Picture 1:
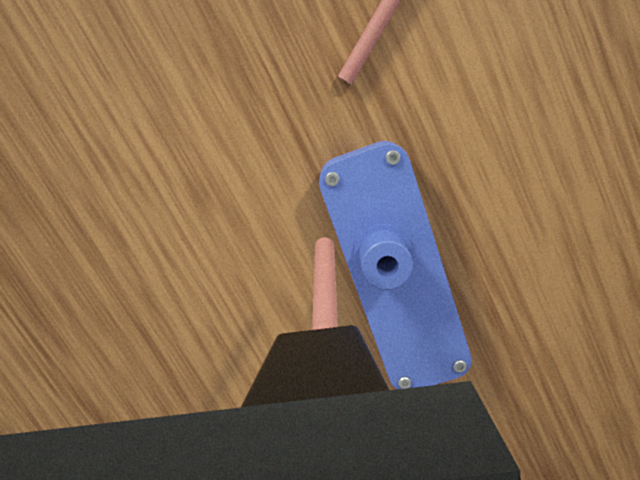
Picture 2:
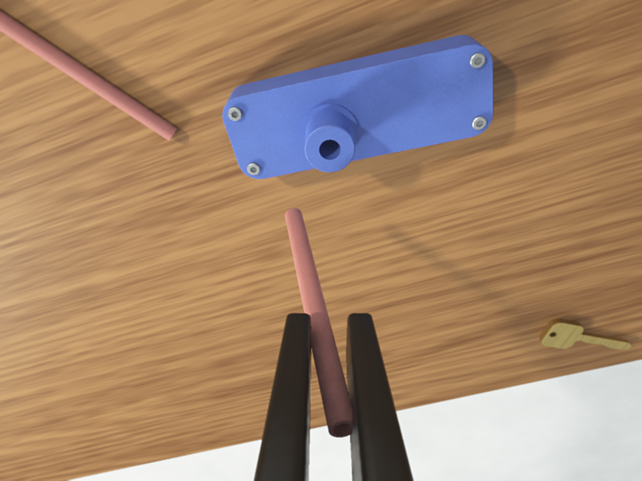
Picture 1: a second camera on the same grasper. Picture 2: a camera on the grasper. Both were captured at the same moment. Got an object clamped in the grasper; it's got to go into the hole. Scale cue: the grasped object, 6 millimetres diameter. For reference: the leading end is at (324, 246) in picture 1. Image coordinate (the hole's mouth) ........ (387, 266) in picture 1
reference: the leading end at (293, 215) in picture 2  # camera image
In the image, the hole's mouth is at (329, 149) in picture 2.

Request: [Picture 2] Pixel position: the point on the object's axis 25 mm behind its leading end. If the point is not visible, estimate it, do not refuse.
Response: (303, 257)
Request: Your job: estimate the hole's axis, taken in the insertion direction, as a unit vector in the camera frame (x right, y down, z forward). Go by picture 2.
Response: [0.00, -0.57, 0.82]
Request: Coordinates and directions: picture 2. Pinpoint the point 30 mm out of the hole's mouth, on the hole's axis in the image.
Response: (331, 191)
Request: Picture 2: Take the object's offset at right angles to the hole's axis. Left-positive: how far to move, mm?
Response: -11.9 mm
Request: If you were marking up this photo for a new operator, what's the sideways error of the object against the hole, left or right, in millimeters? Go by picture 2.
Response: Left, 11.9 mm
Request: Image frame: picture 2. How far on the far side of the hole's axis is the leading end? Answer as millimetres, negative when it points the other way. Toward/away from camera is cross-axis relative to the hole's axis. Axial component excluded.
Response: 20.4
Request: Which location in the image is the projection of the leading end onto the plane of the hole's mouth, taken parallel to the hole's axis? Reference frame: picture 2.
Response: (294, 199)
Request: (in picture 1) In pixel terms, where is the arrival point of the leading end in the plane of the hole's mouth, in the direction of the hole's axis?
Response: (325, 237)
